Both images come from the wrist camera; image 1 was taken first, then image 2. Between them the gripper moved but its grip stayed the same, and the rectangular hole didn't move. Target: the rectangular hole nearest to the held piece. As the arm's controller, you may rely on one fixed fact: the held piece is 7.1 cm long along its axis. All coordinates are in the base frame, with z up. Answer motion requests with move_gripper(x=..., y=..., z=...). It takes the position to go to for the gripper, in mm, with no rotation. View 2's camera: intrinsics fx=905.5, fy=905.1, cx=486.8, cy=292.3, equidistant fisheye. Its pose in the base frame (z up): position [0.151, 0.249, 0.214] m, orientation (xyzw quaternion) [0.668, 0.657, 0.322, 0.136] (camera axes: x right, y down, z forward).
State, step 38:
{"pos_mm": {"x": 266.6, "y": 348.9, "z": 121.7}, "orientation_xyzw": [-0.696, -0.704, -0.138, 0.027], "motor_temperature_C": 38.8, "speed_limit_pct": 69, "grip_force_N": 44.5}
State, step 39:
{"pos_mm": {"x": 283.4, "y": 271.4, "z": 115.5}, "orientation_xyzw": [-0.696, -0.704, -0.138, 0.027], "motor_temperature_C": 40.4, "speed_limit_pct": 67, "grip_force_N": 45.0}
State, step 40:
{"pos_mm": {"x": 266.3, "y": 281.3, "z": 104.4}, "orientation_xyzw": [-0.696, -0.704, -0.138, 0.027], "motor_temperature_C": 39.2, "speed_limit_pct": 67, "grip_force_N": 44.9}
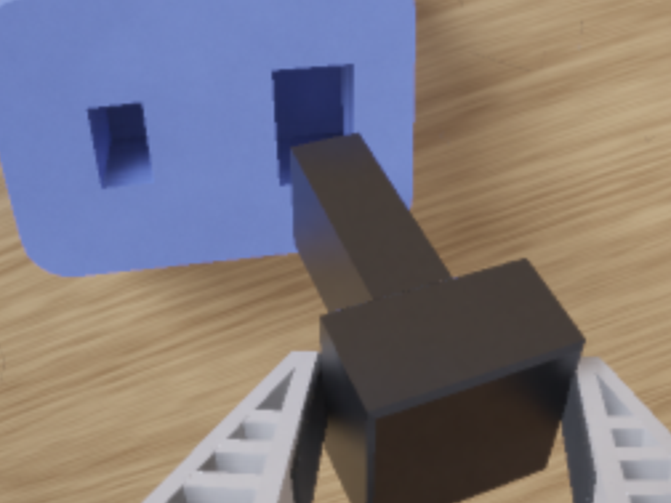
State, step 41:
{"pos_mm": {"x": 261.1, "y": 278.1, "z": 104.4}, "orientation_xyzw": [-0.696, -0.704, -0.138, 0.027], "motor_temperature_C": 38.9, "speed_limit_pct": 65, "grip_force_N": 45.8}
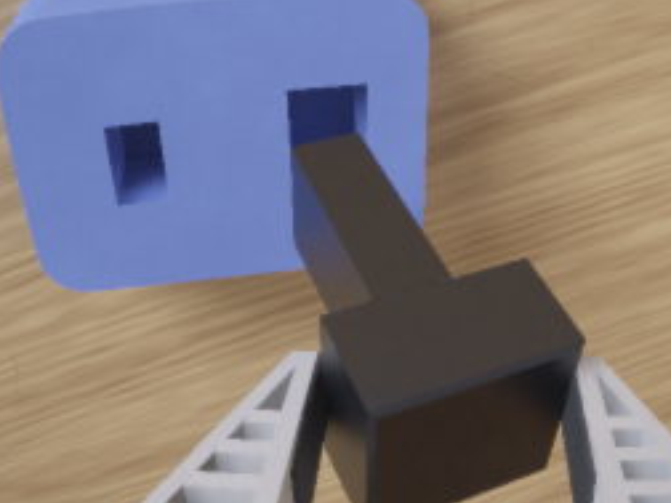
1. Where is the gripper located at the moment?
{"x": 261.1, "y": 278.1, "z": 104.4}
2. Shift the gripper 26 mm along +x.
move_gripper(x=287.1, y=278.1, z=104.4)
